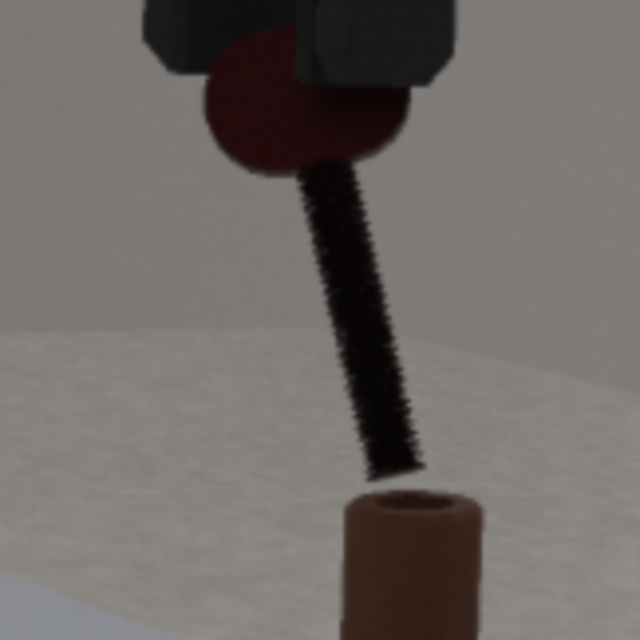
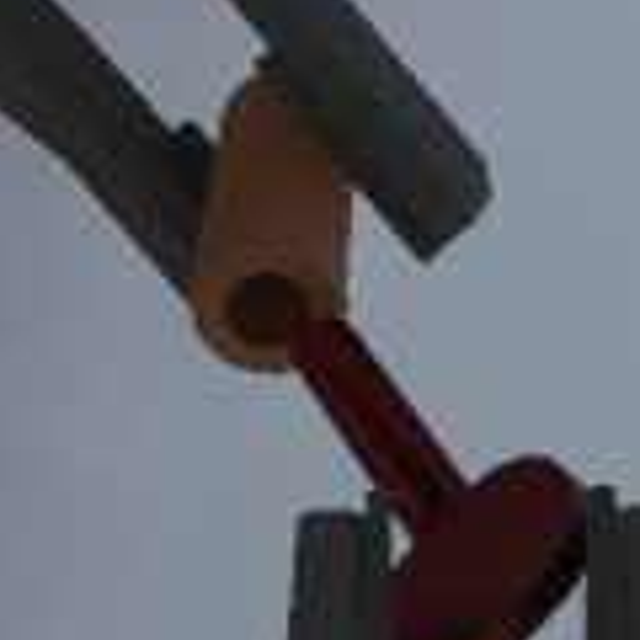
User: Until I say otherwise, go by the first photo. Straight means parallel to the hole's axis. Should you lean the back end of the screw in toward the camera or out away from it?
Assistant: toward

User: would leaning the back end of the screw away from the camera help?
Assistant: no

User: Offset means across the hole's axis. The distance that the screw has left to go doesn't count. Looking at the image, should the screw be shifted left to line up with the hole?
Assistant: No

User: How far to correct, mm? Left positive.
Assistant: -1.1 mm

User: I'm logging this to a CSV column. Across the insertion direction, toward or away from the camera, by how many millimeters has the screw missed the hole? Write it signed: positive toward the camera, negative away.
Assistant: -3.3

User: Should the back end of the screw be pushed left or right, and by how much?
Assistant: Right, 15.1°
